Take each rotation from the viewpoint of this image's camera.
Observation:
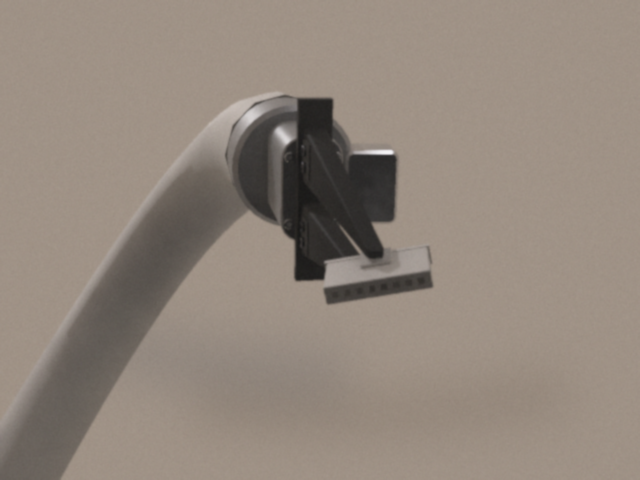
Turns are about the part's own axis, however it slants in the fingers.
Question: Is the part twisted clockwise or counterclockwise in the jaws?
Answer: counterclockwise
